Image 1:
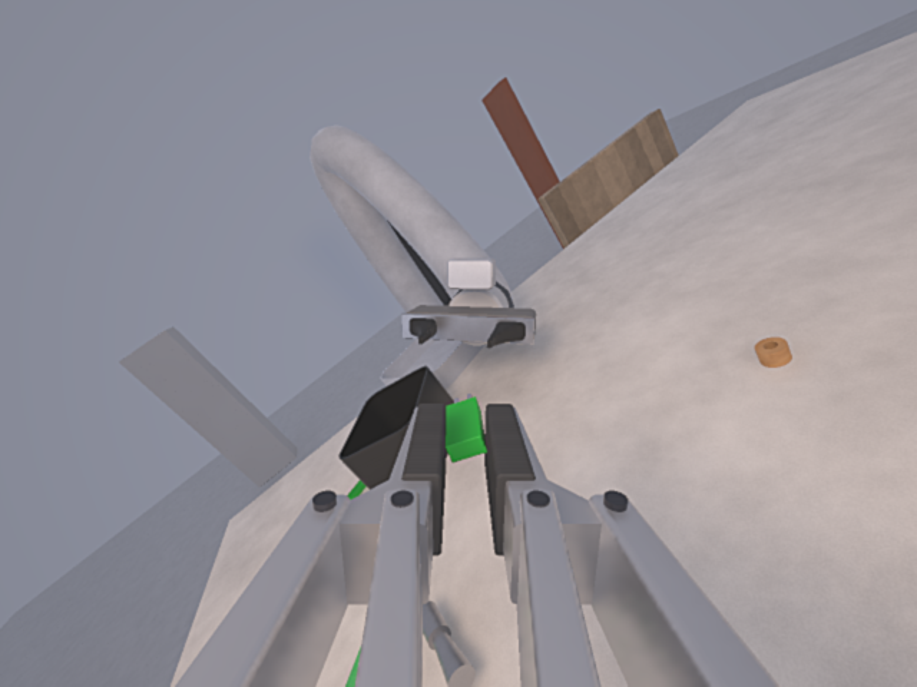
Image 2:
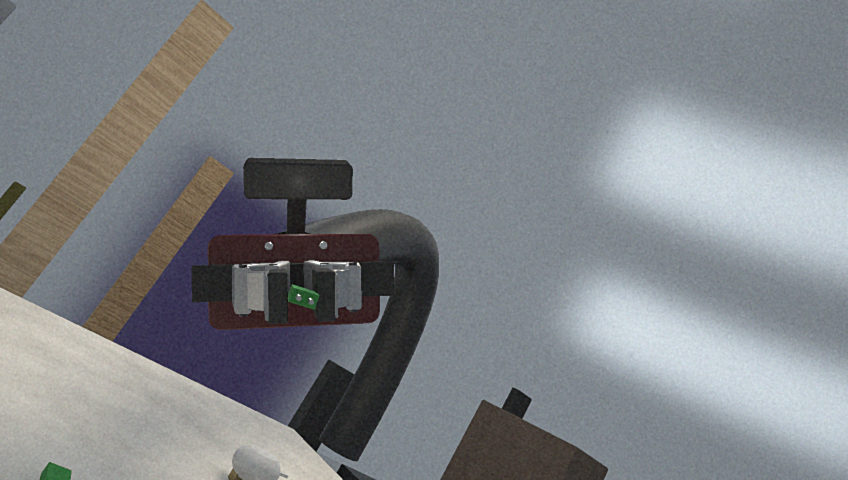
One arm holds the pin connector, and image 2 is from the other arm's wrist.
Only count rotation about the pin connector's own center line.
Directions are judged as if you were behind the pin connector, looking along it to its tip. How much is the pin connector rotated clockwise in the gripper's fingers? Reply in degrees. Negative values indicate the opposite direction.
-19
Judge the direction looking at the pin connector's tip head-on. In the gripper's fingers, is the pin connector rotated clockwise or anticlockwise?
clockwise
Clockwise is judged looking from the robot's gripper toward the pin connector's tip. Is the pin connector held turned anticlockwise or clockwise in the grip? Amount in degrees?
19 deg anticlockwise
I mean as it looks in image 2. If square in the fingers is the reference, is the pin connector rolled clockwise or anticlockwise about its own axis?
clockwise
